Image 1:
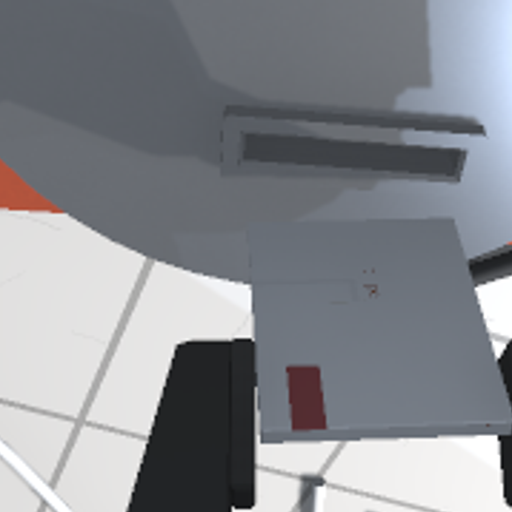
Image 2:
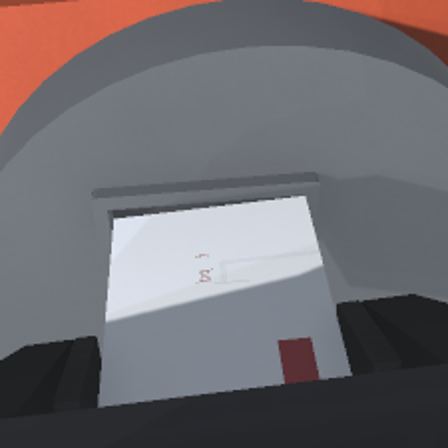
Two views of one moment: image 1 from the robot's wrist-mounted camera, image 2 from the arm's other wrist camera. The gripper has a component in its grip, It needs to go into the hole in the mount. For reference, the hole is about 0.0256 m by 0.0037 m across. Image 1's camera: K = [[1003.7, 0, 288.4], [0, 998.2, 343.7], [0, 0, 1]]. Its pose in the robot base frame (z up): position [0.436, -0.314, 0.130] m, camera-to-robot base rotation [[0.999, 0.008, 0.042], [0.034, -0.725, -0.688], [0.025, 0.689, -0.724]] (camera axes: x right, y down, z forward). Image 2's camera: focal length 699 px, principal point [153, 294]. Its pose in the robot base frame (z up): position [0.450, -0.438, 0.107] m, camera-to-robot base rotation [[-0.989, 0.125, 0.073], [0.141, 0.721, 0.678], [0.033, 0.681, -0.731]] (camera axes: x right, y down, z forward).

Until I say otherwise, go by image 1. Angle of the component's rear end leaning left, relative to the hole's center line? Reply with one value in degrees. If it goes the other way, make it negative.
-2.2
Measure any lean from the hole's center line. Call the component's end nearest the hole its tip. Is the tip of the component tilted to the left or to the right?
The tip is tilted to the left.
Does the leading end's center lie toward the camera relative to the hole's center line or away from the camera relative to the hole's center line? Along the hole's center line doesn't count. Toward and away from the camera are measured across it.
Away
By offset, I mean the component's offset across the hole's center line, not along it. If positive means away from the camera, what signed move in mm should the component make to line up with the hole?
-5.1 mm
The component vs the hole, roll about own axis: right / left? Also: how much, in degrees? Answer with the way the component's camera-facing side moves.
Left, 4.9°
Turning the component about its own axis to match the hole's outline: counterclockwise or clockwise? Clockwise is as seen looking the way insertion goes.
Clockwise
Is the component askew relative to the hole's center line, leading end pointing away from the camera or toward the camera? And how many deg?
Toward, 1.0°
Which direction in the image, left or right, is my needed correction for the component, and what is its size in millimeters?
Right, 1.2 mm
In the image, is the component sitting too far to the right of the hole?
No
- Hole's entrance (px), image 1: [352, 158]
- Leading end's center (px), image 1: [350, 226]
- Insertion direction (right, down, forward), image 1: [-0.02, -0.69, 0.72]
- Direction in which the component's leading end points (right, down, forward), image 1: [-0.07, -0.70, 0.72]
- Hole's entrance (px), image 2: [206, 216]
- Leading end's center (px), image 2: [208, 213]
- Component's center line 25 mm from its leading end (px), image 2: [221, 362]
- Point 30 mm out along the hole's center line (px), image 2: [230, 386]
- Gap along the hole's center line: 6.3 mm
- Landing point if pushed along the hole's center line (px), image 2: [204, 184]
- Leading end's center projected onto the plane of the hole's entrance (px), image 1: [346, 194]
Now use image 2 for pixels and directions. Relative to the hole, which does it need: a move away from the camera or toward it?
away
